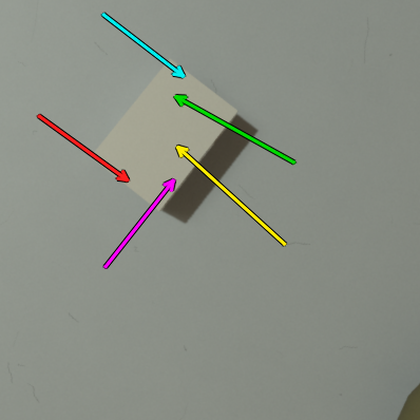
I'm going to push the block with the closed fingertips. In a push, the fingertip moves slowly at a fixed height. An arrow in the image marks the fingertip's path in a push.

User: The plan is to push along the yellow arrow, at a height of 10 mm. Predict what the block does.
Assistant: It slides along with almost no turn.
